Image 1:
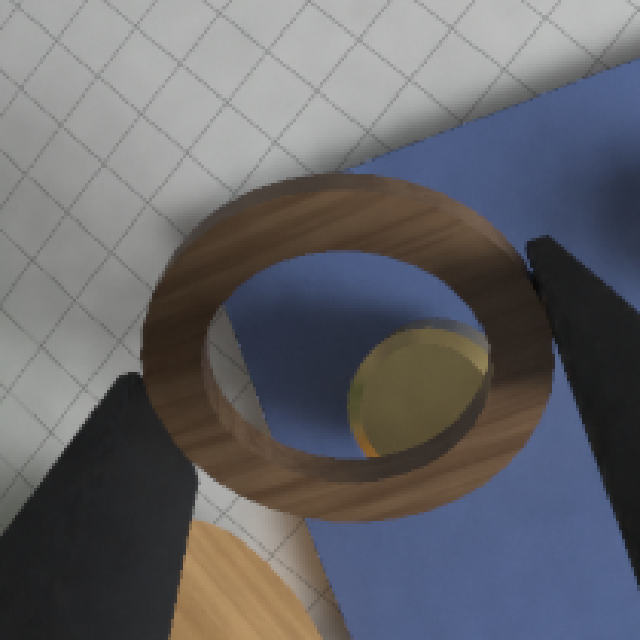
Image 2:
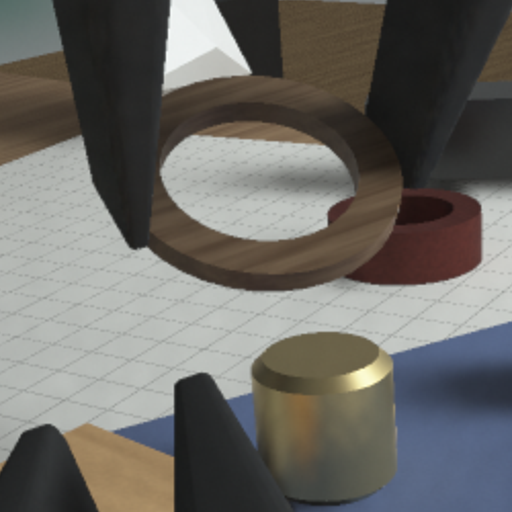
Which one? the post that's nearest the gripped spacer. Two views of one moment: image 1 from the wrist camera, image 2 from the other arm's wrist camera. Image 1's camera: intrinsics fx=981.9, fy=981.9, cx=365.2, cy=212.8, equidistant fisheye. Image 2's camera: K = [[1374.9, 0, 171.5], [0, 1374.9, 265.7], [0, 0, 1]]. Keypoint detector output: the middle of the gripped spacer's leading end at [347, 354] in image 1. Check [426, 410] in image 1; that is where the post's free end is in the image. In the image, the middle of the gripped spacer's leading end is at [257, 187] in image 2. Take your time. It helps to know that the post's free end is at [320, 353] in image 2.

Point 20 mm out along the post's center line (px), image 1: [413, 439]
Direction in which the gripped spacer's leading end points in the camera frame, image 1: [0.02, -0.47, 0.88]
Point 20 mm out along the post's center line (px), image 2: [312, 235]
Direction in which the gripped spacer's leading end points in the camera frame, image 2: [-0.05, 0.67, 0.74]
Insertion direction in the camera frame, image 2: [0.09, 0.94, 0.32]
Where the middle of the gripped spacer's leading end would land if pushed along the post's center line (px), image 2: [268, 334]
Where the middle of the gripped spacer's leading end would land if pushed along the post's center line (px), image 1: [376, 332]

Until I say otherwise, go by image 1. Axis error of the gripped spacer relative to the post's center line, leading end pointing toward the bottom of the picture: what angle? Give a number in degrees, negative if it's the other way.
-29

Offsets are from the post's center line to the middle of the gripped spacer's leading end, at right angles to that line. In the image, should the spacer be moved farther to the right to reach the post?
Yes

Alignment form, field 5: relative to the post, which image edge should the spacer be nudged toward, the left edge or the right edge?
Right edge

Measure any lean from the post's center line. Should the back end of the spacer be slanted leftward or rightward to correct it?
It should be slanted leftward.

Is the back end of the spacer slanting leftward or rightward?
It slants rightward.

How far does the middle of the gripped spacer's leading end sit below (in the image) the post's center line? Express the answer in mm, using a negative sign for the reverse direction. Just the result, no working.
-10.9

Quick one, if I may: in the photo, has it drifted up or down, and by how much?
Up, 10.9 mm
